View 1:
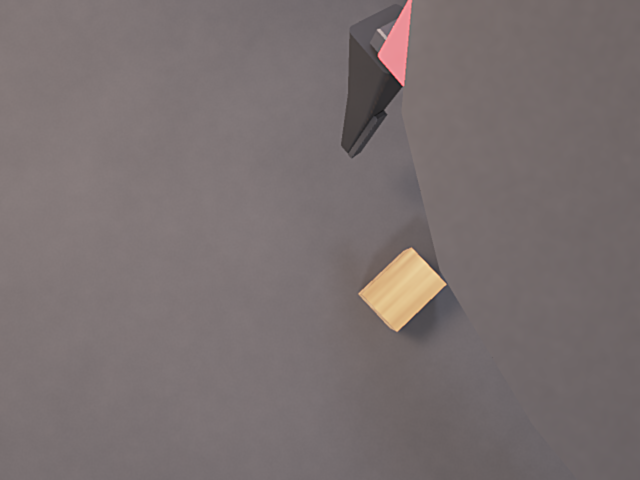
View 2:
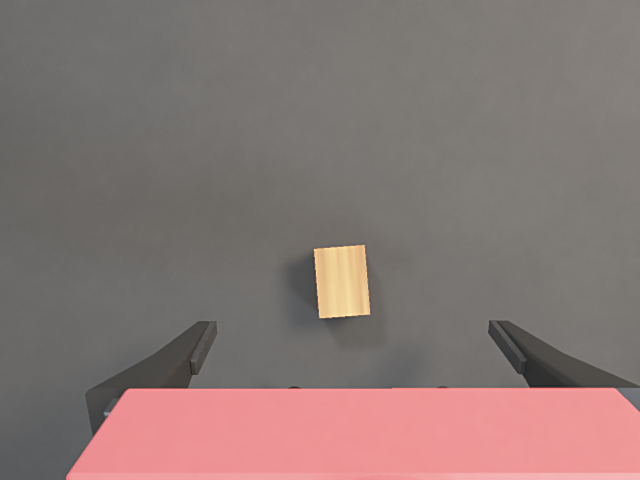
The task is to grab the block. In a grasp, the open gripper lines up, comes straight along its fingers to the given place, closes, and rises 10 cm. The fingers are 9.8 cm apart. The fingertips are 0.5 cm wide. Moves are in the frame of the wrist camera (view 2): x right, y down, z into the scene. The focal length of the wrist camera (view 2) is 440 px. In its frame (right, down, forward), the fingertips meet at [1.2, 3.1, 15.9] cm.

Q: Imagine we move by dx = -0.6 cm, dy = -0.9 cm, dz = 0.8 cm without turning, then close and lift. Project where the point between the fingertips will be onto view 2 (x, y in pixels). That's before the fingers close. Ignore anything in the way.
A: [333, 298]

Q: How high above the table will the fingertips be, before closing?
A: 2.6 cm

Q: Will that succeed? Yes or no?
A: No
